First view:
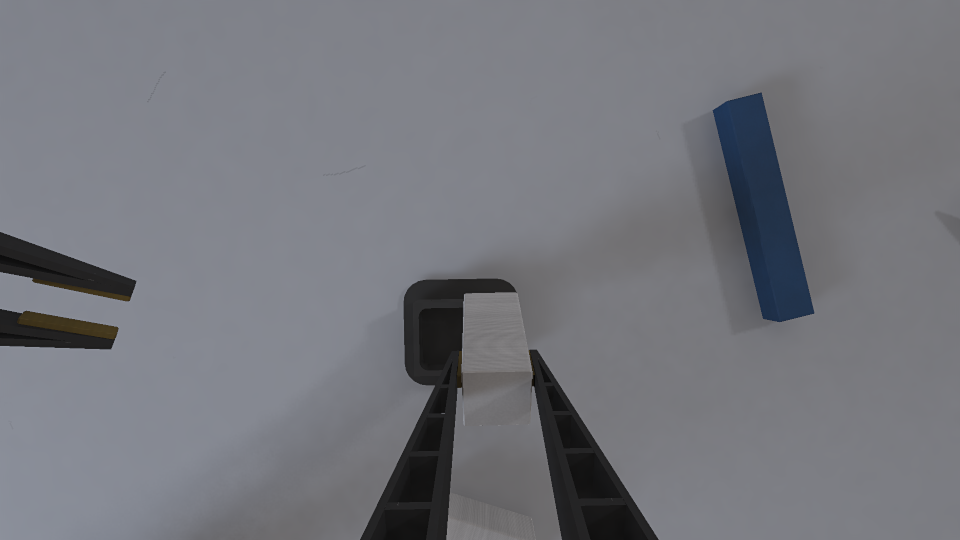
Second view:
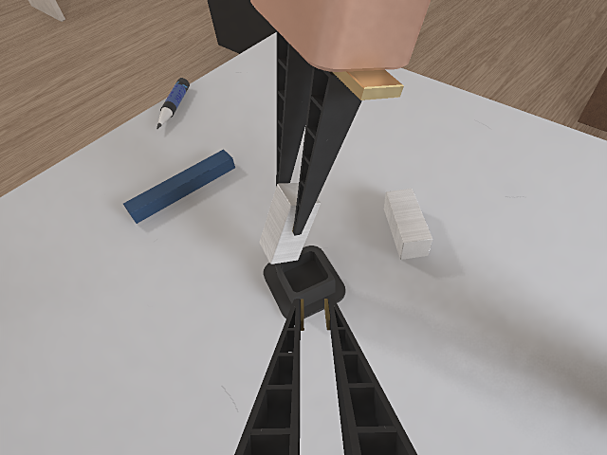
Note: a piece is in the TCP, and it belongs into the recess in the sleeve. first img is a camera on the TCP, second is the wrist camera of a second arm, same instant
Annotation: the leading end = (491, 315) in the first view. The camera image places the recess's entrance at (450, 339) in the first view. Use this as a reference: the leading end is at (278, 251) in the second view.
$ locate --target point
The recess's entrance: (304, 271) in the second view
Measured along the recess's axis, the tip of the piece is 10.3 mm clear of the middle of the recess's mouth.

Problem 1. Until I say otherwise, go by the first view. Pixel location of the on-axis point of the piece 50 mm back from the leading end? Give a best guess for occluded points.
(496, 386)
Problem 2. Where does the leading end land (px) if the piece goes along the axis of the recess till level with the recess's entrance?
(490, 313)
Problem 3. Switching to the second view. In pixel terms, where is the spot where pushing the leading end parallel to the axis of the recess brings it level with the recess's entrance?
(280, 258)
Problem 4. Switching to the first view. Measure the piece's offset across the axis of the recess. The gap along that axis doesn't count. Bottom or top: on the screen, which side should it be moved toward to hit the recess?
bottom
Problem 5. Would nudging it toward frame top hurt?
Yes
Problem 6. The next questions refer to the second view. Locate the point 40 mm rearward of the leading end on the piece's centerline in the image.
(292, 212)
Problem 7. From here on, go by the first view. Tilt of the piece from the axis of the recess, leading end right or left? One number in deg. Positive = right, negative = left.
-1.2
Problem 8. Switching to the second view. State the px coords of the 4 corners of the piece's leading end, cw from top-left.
(259, 242), (285, 239), (297, 260), (270, 264)
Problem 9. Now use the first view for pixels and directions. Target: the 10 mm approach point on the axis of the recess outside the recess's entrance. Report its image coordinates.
(448, 342)
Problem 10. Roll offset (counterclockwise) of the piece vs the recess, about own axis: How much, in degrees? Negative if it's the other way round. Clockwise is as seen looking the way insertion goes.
0.0
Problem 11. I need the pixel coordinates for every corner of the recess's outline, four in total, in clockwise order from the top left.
(418, 308), (480, 307), (481, 369), (419, 370)
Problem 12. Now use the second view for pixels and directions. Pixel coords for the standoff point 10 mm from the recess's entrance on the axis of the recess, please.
(303, 263)
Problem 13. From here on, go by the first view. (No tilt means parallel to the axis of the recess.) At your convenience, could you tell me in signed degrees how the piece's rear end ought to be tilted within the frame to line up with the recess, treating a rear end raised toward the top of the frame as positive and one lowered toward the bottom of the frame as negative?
+23.8°
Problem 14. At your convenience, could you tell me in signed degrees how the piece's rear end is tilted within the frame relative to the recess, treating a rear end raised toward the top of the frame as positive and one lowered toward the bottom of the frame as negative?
-23.8°
